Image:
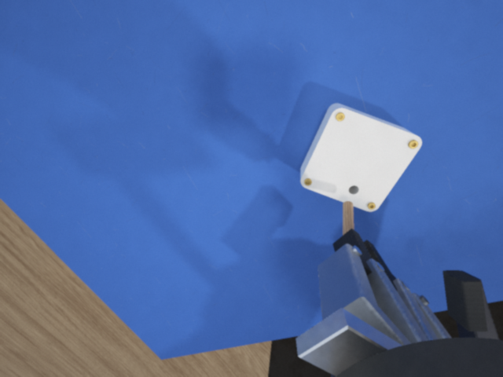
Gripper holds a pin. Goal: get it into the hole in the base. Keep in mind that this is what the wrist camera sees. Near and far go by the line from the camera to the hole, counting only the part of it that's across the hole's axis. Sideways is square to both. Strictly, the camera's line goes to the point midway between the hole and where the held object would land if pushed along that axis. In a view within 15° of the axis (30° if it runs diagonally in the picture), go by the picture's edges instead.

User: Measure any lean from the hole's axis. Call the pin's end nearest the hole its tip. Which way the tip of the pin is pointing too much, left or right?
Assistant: It points too much to the right.
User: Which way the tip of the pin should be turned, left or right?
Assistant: It should be turned to the left.
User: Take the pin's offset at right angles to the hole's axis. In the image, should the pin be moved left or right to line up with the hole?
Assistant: Right
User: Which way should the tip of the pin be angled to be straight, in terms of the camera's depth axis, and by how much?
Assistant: Away from the camera, 13.3°
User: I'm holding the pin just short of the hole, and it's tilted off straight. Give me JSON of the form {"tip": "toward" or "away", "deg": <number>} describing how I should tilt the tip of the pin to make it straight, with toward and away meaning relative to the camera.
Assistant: {"tip": "away", "deg": 13.3}
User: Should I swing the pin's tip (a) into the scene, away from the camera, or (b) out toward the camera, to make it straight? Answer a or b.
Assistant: a
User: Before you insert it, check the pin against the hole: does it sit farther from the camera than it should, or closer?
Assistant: Farther
